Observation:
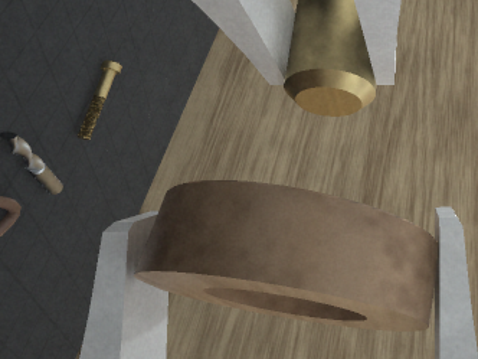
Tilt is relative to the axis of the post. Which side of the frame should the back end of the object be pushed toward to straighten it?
Right

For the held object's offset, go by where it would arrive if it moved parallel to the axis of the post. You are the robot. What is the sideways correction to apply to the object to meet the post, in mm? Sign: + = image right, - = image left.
+1.0 mm

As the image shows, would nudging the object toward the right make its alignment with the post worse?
No

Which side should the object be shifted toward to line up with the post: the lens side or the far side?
the far side
